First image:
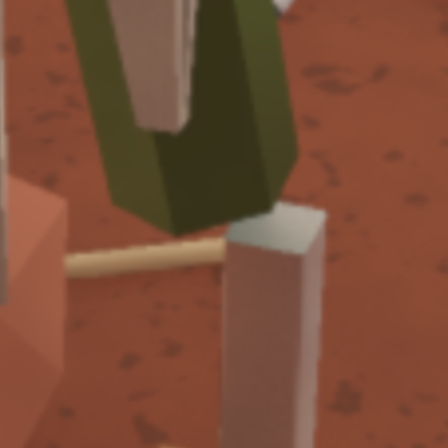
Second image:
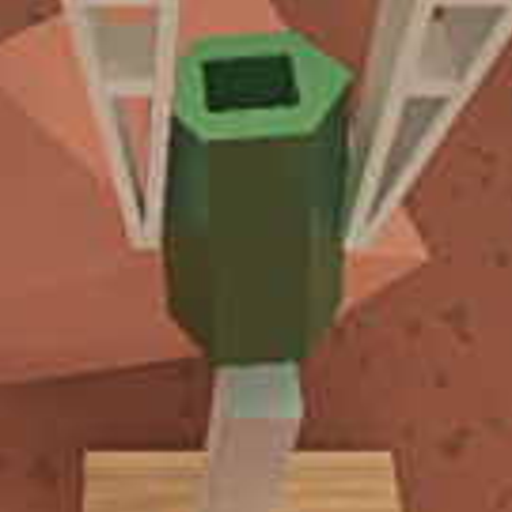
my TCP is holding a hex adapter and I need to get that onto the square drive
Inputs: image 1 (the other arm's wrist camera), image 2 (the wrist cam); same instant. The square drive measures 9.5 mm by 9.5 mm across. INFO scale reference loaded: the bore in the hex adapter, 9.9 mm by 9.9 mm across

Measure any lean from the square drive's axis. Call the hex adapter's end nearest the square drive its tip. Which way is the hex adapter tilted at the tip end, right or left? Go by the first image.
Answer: Right

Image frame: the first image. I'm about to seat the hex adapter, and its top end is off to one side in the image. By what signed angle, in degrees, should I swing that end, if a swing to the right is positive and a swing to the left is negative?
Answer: 10°

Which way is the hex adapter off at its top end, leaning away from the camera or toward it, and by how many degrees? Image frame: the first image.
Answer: Toward the camera, 3°

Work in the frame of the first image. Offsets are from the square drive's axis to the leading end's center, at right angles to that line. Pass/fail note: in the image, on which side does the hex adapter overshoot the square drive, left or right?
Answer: Left

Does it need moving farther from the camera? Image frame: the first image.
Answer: No.

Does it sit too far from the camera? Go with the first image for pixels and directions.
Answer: Yes.
